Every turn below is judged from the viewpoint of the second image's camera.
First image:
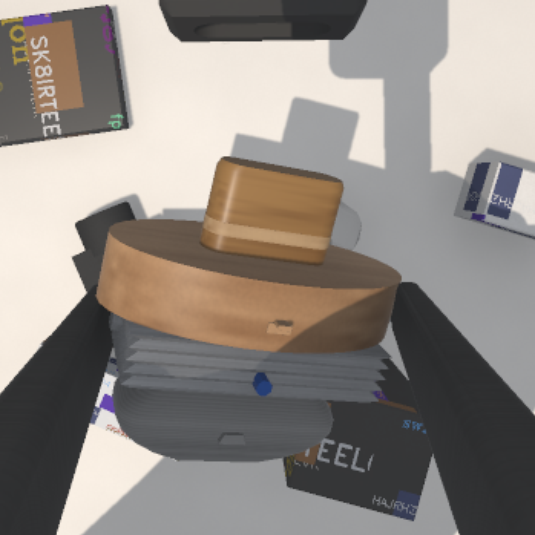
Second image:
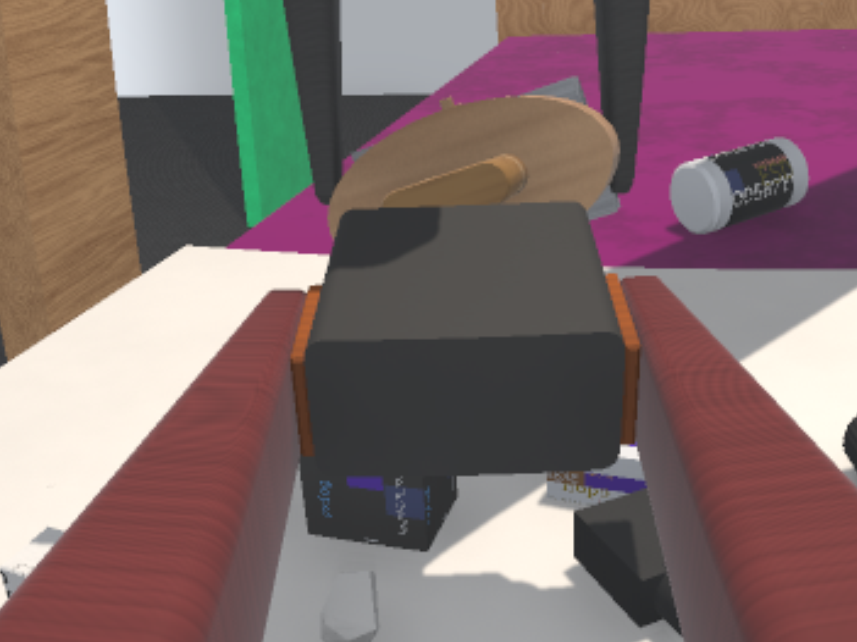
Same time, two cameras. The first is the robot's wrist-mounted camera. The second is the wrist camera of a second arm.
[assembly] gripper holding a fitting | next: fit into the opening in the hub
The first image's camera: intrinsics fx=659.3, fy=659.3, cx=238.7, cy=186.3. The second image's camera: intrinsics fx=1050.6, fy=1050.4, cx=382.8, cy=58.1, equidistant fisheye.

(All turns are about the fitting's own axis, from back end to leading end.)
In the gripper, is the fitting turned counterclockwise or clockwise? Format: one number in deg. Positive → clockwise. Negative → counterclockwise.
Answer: -17
